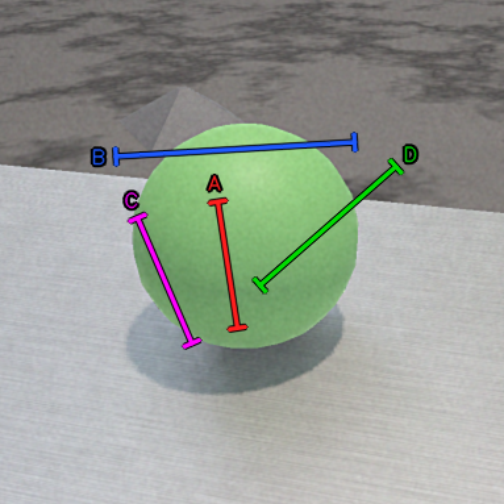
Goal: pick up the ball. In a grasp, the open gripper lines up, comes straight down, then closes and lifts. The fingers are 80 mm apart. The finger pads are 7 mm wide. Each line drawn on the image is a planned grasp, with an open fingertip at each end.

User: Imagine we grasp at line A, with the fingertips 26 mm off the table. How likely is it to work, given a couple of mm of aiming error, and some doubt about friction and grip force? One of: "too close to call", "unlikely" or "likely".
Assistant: likely
